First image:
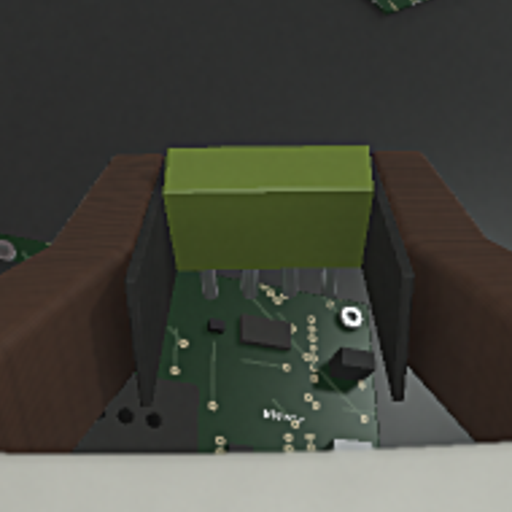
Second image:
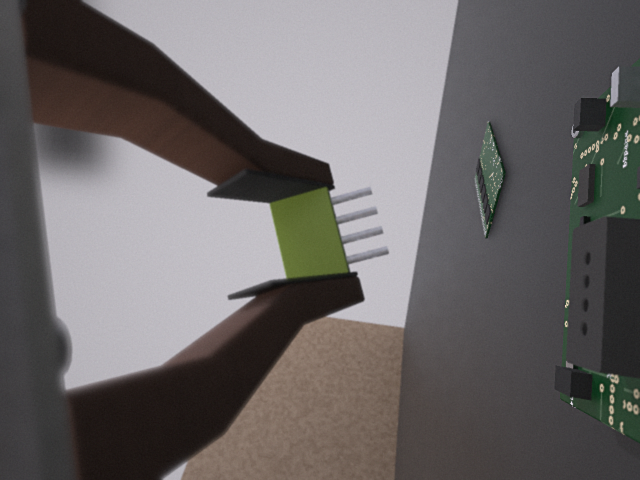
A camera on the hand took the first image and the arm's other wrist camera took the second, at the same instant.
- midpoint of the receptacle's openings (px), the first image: [111, 413]
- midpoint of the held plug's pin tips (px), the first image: [269, 292]
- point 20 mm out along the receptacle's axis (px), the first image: [135, 363]
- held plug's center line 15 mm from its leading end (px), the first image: [268, 224]
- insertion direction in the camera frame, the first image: [-0.43, 0.49, 0.75]
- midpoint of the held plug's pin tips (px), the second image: [379, 219]
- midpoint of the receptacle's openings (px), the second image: [585, 293]
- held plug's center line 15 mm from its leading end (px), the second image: [319, 235]
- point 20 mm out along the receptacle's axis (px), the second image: [486, 282]
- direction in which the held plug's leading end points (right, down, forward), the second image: [0.96, -0.26, -0.13]
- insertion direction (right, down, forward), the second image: [0.97, 0.10, -0.20]
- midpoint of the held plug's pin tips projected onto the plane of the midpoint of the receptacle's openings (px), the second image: [587, 238]
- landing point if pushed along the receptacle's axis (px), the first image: [178, 421]

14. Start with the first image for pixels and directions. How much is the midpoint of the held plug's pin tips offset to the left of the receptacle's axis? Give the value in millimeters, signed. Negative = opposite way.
-12

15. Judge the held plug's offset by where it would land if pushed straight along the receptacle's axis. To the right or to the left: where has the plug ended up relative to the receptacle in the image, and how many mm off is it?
To the right, 12 mm

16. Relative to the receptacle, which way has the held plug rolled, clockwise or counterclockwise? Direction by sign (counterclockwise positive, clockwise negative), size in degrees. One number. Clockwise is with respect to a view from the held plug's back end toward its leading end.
0.4

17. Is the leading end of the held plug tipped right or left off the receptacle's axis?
right

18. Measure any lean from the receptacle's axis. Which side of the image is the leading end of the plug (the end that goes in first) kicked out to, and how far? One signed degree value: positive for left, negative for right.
-21.1°

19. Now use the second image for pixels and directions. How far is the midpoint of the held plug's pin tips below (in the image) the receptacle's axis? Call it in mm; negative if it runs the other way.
-12

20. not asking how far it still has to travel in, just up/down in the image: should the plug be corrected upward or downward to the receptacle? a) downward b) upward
a
